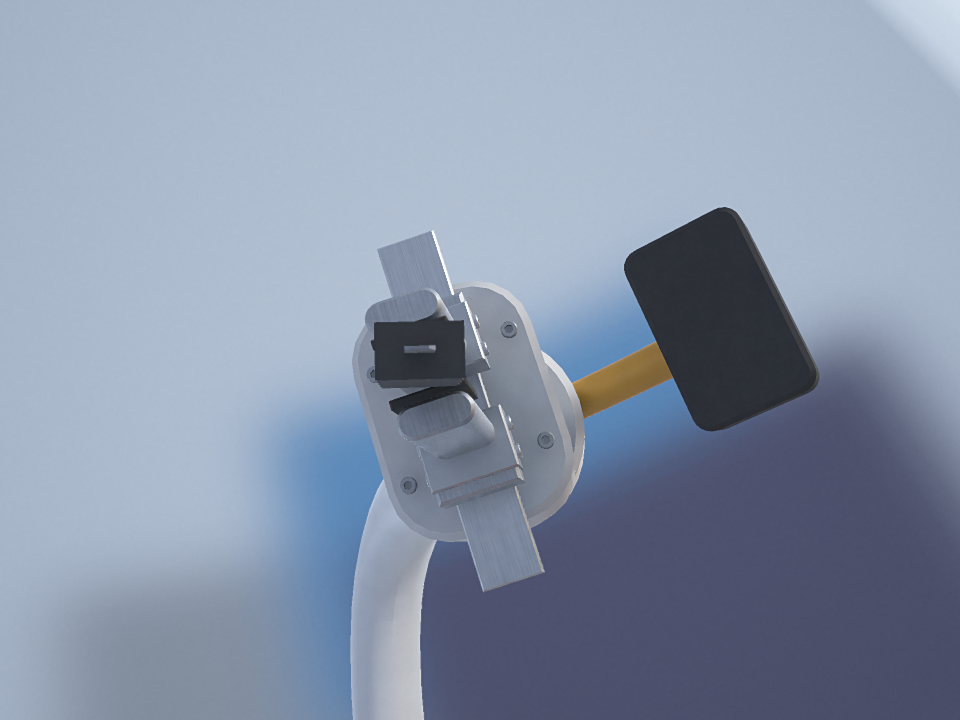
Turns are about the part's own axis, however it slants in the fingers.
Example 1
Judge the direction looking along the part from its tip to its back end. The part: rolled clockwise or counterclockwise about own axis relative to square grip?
clockwise
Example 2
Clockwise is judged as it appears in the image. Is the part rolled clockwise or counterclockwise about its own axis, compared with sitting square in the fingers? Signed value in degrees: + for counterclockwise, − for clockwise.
-15
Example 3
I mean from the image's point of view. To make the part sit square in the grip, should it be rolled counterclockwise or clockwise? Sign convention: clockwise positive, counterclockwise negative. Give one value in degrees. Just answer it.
-15
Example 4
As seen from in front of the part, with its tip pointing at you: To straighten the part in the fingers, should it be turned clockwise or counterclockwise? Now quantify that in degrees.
counterclockwise, 15°
